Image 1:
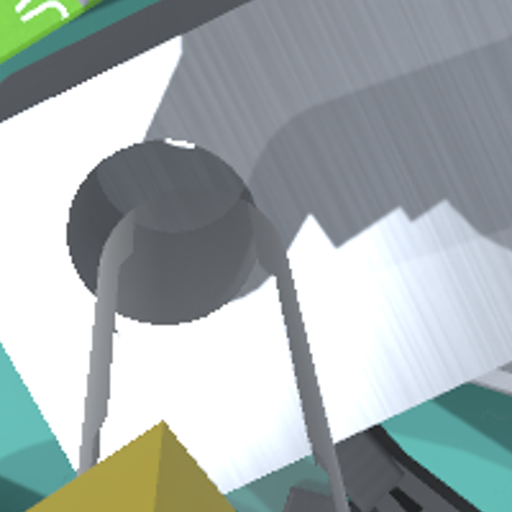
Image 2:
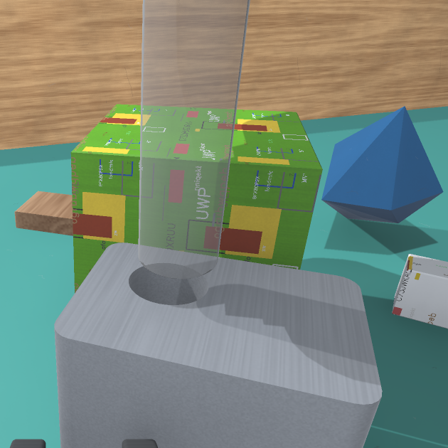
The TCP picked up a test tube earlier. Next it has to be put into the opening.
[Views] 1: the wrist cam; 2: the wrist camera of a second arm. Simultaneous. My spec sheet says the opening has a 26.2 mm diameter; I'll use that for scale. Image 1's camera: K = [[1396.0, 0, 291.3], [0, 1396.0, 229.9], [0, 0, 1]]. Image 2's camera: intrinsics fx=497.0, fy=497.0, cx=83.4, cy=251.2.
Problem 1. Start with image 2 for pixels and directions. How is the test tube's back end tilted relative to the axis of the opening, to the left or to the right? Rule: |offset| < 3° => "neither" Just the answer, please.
neither

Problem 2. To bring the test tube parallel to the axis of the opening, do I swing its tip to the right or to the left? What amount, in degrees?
1° left

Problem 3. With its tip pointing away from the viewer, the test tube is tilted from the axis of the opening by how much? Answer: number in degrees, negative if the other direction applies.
+5

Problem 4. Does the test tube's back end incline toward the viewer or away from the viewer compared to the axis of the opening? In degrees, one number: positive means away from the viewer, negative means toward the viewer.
-5

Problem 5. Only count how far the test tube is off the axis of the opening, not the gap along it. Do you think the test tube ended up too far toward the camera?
Yes

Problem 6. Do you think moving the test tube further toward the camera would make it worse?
Yes

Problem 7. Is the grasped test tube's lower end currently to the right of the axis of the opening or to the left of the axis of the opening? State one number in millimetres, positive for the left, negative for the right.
-2.3

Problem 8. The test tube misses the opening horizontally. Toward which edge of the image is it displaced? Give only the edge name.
right
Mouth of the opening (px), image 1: (163,234)
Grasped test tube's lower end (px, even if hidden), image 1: (194,275)
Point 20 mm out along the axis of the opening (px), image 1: (158,279)
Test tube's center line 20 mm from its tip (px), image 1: (199,341)
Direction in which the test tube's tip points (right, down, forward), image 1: [-0.09, -0.34, 0.93]
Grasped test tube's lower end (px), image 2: (177,258)
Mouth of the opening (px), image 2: (168,282)
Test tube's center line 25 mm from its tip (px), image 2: (182,185)
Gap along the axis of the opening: 11.9 mm
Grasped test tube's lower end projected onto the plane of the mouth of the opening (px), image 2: (174,290)
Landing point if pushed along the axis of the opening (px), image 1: (195,249)

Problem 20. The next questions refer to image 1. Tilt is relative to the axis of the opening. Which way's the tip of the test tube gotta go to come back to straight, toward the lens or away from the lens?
Away

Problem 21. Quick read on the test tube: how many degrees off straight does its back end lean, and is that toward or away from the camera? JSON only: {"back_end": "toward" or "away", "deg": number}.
{"back_end": "away", "deg": 4}
